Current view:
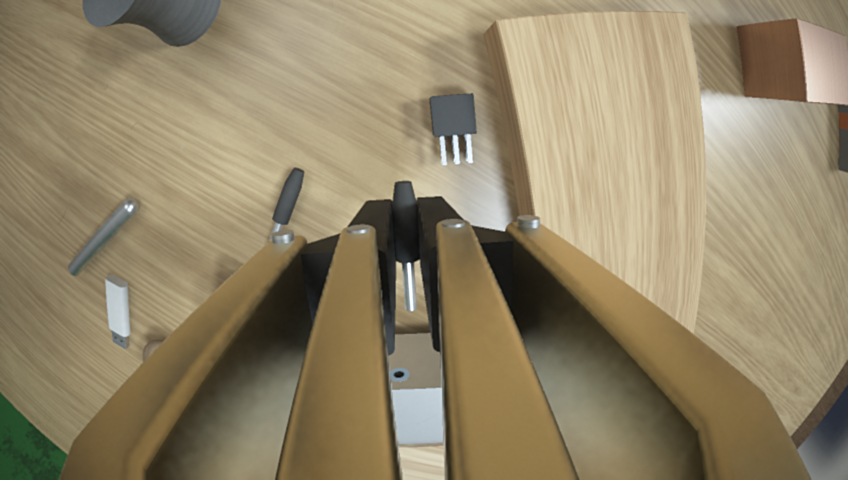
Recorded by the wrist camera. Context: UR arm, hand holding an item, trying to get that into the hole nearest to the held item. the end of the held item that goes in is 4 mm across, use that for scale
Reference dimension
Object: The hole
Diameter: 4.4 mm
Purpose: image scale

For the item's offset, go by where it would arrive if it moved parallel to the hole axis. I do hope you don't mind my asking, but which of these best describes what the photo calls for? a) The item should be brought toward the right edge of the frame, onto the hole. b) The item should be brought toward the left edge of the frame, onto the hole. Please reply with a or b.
b
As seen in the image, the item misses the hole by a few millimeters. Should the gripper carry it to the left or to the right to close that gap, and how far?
To the left, 6.1 mm
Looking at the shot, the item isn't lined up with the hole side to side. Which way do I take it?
Left
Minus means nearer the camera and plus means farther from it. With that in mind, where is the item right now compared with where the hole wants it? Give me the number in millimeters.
-4.3 mm
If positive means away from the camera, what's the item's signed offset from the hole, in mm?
-4.3 mm
